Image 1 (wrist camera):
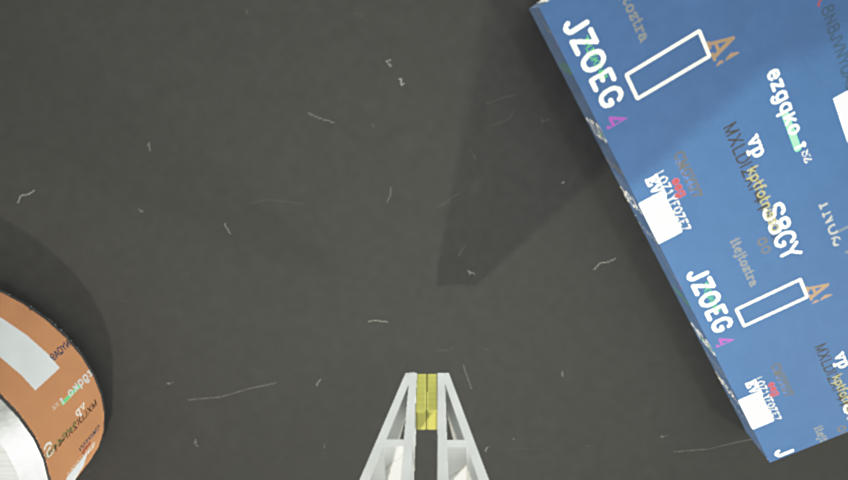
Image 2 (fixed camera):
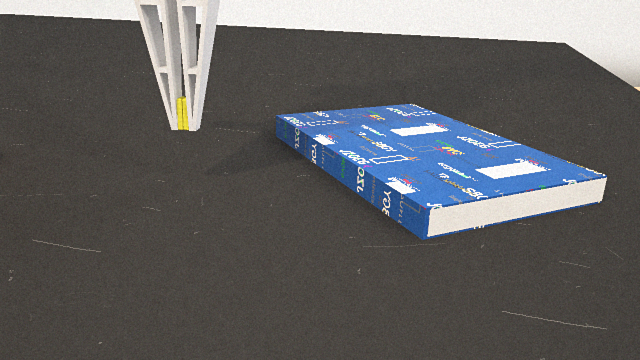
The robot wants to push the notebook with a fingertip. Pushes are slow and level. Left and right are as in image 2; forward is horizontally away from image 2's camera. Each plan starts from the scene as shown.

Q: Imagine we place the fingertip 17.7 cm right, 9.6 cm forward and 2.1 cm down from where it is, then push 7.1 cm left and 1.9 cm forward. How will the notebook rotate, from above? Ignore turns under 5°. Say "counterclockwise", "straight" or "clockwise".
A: counterclockwise

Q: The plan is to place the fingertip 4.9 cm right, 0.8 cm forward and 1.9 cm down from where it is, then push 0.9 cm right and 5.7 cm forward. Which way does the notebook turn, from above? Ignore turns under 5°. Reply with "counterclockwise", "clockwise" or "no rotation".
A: clockwise

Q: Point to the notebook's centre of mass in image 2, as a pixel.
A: (415, 152)

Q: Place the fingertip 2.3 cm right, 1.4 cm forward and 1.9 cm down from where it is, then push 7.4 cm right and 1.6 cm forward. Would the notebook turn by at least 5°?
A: No.

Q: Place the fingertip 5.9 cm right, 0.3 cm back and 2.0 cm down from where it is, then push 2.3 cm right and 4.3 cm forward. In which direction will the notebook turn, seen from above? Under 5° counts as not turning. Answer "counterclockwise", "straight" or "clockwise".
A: clockwise

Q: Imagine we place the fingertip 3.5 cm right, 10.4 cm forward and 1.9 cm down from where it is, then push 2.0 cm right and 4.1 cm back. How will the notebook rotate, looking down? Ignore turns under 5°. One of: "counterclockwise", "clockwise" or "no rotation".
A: counterclockwise

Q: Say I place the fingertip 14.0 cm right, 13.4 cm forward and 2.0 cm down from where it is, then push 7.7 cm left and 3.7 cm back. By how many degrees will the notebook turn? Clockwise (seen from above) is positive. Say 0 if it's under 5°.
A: -32

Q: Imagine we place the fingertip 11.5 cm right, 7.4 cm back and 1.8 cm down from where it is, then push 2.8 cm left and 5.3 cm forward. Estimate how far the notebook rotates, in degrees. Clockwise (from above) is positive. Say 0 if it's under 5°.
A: 13

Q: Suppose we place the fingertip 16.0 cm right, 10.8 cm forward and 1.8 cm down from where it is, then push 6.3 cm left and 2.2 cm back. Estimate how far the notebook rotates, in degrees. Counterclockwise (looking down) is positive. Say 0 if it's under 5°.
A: 23

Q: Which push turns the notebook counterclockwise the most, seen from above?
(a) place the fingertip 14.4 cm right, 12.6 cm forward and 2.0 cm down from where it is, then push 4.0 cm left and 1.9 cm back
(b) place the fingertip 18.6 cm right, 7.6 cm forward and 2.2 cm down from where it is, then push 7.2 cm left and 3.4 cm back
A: (a)

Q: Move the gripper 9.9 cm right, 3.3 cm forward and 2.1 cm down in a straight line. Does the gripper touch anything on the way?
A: Yes

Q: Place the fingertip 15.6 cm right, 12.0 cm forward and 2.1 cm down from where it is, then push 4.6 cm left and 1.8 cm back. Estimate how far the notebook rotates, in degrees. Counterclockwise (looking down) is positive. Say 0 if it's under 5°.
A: 14

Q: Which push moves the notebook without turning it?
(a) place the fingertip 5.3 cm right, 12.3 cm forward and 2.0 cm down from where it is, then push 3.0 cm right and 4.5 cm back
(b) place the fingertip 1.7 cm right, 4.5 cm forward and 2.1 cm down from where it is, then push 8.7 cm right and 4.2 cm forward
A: (a)
